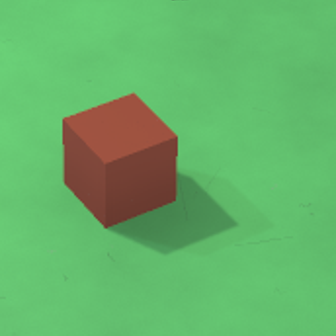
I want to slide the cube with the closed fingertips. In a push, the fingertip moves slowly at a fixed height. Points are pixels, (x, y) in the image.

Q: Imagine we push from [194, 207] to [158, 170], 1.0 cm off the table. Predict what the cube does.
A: It slides, and turns counterclockwise by about 30° (seen from above).
